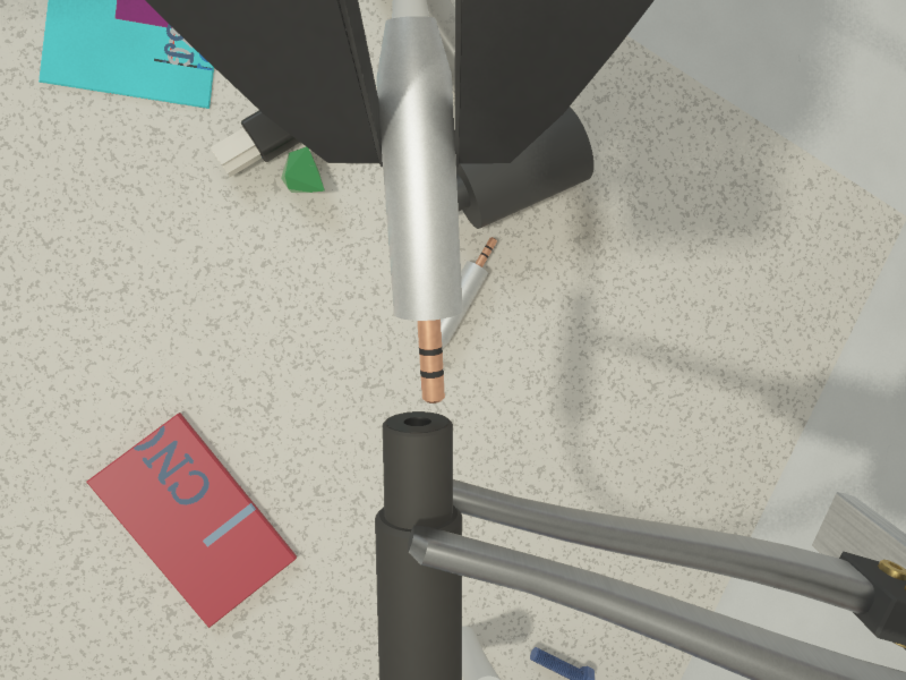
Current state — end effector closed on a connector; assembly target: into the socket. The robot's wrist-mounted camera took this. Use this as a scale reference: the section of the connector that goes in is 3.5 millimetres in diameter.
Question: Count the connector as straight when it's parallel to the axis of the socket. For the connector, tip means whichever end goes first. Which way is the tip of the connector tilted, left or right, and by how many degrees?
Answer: Right, 3 degrees
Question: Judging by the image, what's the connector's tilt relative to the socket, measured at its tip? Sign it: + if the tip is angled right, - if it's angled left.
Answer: 3°
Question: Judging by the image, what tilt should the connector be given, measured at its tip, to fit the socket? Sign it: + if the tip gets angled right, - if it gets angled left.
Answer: -3°
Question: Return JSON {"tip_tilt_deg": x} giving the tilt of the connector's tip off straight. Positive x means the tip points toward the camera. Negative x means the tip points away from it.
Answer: {"tip_tilt_deg": -3}
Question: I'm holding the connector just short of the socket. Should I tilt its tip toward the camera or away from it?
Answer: Toward the camera.
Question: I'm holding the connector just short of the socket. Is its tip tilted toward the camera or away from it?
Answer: Away from the camera.
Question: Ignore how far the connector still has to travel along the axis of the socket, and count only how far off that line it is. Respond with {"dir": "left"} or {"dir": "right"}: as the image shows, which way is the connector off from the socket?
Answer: {"dir": "right"}
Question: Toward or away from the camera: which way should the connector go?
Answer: Toward the camera
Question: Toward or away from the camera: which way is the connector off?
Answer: Away from the camera
